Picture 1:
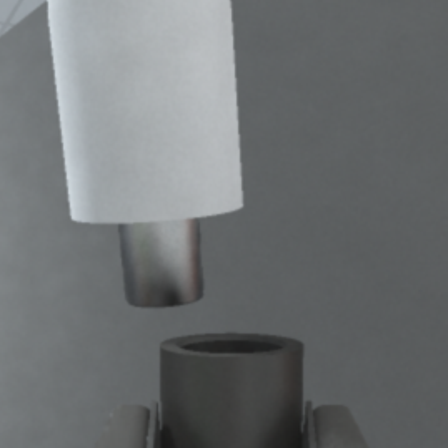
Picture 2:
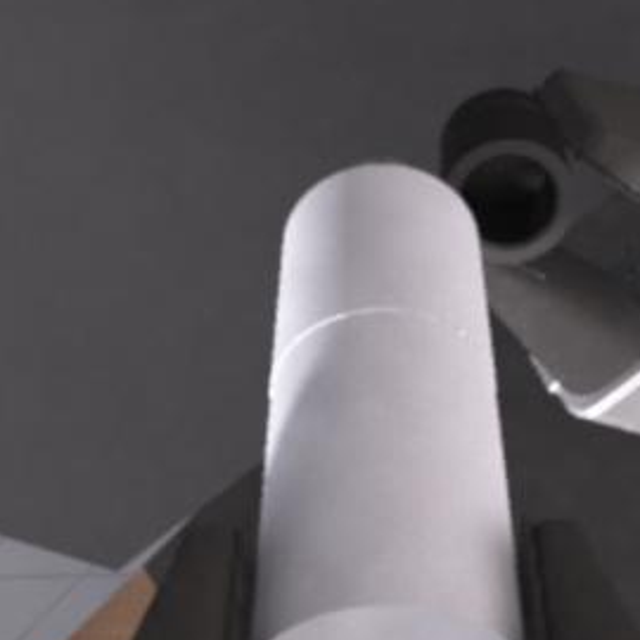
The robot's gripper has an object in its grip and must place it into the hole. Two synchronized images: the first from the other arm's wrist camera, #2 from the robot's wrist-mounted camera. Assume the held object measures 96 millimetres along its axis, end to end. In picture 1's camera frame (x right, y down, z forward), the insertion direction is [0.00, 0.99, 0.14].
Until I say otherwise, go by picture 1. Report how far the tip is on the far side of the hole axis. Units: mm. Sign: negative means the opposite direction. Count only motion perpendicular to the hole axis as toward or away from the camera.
19.0
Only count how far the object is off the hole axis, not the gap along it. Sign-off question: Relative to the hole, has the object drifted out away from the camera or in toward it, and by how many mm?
Out away from the camera, 19.0 mm
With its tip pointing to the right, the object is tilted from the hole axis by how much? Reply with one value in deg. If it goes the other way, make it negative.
3.9
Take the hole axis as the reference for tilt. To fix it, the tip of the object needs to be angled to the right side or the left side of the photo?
It needs to be angled to the left side.
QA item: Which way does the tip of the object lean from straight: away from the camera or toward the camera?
The tip leans 6.4° away from the camera.
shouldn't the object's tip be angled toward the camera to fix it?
yes
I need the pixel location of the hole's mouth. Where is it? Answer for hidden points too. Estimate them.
(231, 343)
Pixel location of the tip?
(165, 298)
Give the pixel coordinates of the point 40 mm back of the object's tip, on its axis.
(145, 71)
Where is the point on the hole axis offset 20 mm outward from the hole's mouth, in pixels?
(231, 218)
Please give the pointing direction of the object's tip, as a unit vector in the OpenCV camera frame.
[0.06, 0.97, 0.25]
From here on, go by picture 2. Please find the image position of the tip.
(380, 193)
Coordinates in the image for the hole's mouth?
(508, 203)
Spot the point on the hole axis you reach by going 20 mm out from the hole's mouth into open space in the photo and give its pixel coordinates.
(515, 260)
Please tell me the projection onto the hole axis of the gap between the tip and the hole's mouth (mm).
5.3 mm
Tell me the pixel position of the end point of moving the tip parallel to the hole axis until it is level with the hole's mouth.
(381, 180)
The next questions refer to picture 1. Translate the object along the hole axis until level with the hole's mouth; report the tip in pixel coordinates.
(165, 327)
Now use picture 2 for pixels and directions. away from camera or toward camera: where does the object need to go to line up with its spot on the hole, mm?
away from camera, 5.4 mm
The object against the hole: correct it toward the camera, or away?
away
